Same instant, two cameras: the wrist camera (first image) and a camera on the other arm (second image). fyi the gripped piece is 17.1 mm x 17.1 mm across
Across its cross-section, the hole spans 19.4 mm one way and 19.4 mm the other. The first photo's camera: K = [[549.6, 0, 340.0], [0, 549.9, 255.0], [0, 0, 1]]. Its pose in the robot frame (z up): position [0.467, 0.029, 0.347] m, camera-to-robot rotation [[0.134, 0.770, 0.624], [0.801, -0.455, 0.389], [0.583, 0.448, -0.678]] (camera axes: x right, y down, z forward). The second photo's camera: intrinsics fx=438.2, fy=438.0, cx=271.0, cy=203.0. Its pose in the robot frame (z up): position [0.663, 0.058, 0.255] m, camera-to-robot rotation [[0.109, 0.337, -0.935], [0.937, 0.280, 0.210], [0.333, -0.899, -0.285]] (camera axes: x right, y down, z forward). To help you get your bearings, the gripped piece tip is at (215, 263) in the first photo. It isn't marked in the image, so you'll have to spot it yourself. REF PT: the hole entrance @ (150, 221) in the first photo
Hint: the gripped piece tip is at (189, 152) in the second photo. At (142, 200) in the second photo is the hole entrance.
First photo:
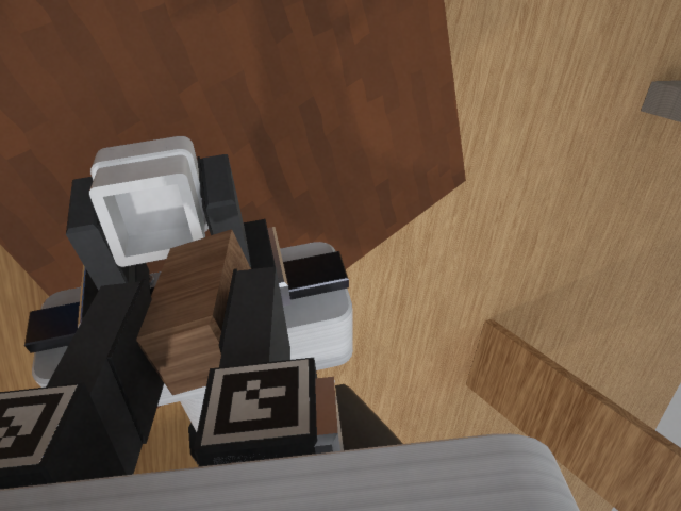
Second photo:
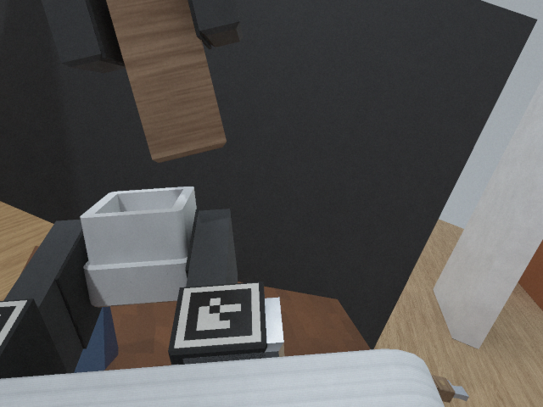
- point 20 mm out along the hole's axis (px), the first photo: (145, 261)
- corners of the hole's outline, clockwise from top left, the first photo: (102, 196), (177, 184), (194, 244), (125, 257)
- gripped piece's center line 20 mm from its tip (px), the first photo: (204, 307)
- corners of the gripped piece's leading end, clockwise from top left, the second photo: (159, 157), (215, 144), (222, 147), (158, 163)
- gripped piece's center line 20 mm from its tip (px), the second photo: (166, 69)
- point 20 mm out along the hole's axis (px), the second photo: (131, 126)
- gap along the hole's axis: 13.5 mm
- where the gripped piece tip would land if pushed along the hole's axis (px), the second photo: (195, 205)
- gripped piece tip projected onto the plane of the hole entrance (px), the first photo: (213, 237)
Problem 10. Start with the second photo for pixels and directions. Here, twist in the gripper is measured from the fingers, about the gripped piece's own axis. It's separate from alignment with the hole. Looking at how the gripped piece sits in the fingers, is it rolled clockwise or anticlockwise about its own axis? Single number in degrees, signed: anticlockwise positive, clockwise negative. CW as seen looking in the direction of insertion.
12
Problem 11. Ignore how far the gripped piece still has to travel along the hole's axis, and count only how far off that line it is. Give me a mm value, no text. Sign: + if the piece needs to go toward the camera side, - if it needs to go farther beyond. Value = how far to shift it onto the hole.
-11.7
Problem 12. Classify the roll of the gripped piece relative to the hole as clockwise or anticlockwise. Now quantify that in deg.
12 deg anticlockwise
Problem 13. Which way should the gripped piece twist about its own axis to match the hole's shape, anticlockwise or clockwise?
clockwise
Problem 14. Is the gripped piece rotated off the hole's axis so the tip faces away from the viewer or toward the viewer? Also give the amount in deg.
5 deg toward
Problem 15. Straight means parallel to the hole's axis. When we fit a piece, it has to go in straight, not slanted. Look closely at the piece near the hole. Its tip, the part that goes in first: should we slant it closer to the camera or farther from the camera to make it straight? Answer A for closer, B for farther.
B
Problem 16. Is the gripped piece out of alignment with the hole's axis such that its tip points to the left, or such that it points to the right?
right
